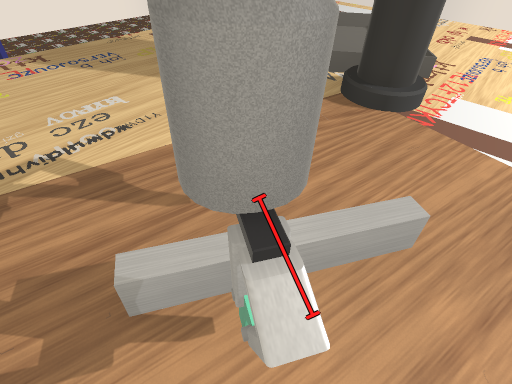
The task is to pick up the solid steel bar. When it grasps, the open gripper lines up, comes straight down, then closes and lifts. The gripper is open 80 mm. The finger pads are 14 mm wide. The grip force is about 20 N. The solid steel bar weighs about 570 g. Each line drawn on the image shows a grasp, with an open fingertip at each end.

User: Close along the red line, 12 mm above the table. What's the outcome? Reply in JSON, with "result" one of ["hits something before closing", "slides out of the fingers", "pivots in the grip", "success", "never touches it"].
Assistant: {"result": "success"}
